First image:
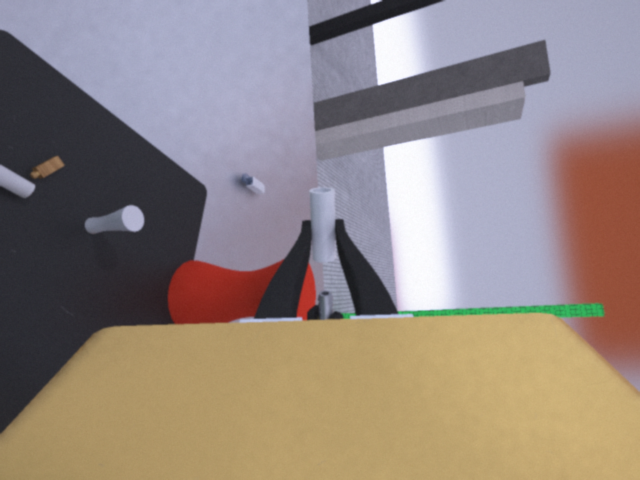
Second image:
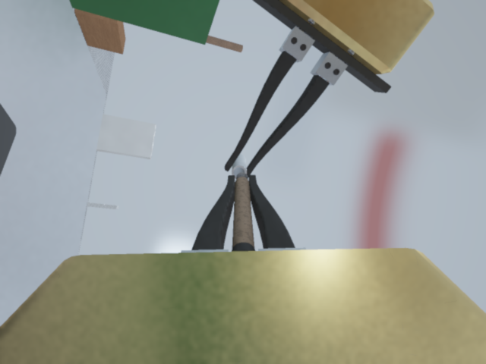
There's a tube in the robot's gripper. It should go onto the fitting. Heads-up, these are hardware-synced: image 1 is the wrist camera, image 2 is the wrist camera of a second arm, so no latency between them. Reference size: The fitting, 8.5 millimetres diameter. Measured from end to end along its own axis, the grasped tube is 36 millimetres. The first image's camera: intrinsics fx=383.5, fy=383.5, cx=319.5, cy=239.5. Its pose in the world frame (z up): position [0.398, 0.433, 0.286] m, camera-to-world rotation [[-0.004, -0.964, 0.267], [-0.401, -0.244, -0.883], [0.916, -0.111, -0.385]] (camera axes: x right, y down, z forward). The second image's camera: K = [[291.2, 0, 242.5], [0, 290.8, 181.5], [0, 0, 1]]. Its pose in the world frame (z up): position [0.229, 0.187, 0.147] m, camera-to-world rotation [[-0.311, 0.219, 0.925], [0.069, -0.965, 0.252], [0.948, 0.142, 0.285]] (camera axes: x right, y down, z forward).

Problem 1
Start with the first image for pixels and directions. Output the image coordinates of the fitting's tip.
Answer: [325, 293]
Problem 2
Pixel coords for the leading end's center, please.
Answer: [324, 258]
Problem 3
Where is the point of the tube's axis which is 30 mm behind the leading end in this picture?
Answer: [322, 203]
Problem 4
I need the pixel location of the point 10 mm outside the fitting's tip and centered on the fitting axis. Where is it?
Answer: [324, 276]
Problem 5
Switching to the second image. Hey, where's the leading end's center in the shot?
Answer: [239, 172]
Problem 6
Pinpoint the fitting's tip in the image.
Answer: [241, 176]
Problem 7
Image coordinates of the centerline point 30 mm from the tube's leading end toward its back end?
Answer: [239, 162]
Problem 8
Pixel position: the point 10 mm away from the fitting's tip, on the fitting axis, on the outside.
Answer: [241, 172]
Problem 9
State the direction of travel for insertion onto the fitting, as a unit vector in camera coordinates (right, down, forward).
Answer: [0.01, 0.34, -0.94]
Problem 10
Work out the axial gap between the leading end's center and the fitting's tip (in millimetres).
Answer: 18.8 mm
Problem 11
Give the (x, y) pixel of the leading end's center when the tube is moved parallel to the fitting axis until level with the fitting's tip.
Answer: [239, 180]
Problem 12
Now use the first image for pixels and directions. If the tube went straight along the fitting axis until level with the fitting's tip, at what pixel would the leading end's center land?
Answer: [325, 289]
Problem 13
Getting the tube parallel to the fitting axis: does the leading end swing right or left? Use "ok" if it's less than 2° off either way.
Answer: ok
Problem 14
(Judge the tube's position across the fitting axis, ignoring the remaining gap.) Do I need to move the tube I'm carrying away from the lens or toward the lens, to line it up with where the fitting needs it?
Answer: I need to move it toward the lens.
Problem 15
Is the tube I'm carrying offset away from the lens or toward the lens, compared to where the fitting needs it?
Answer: It's offset away from the lens.
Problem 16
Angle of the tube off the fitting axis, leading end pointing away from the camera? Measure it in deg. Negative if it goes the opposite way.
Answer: 0
